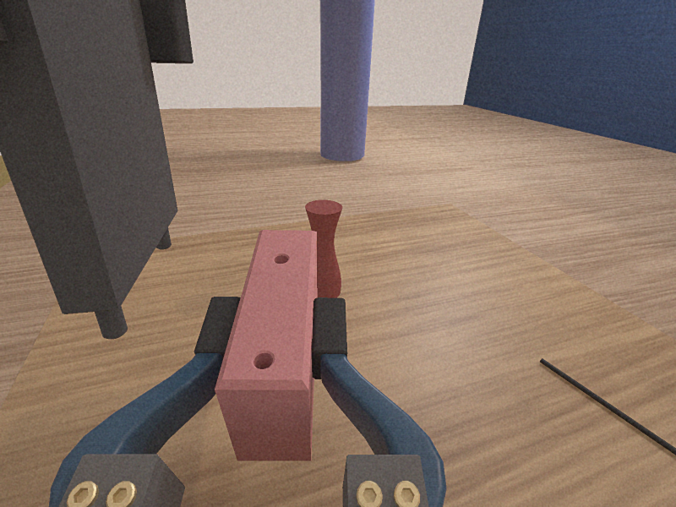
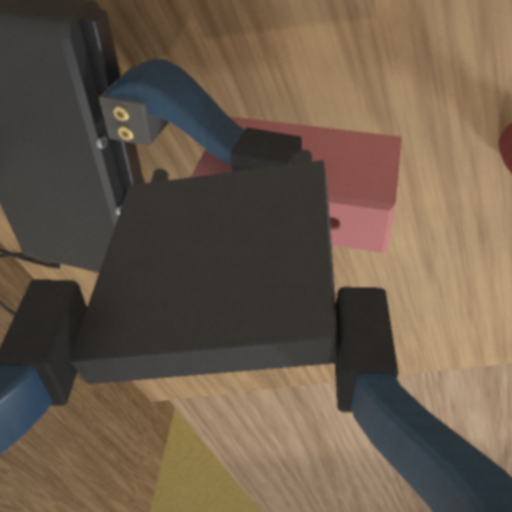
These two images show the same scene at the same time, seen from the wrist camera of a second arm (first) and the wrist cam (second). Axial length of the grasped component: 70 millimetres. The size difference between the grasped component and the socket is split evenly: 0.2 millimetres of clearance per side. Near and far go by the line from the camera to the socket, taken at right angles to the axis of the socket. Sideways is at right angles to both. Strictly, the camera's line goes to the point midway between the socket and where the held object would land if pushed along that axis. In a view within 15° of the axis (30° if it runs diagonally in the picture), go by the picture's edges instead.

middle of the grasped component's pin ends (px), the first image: [144, 281]
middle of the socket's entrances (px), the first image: [273, 301]
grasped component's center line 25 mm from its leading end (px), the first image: [123, 194]
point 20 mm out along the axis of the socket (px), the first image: [267, 252]
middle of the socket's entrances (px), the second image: [271, 215]
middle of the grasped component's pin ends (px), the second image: [231, 164]
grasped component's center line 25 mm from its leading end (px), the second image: [223, 220]
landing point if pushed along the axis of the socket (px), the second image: [244, 135]
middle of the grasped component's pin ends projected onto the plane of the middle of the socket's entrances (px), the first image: [160, 320]

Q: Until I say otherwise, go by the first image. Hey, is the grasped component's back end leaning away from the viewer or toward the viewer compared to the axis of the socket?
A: away

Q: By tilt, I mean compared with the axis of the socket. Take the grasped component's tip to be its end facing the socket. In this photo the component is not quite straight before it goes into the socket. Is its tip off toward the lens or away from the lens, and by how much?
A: Toward the lens, 10°

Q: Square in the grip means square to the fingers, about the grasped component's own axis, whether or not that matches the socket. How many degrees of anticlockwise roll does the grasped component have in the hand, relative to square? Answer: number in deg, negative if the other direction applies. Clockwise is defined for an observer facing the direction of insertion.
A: 11

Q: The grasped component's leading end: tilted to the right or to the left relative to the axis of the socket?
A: left

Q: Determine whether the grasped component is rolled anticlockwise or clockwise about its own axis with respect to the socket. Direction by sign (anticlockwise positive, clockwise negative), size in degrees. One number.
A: 10

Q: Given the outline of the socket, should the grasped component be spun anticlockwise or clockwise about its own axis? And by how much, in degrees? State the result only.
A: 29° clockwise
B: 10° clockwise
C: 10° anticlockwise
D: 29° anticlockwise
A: B
